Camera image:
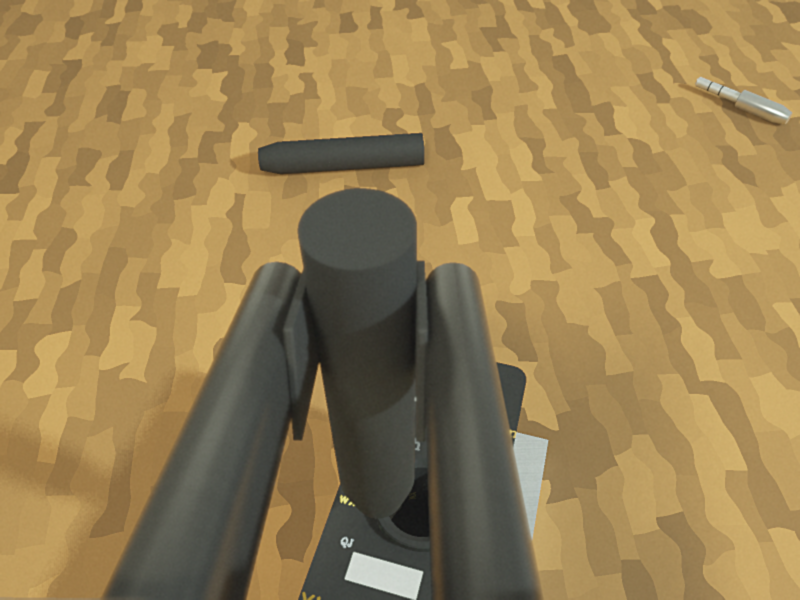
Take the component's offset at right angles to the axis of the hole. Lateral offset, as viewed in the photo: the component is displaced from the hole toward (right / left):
Left

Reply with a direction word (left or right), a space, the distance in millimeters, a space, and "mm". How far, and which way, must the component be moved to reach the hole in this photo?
right 11.8 mm

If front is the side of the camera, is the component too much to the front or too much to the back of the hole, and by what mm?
Too much to the front, 3.5 mm.

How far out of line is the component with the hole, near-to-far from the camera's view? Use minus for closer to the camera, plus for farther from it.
-3.5 mm

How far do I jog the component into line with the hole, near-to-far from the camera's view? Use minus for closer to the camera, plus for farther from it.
+3.5 mm
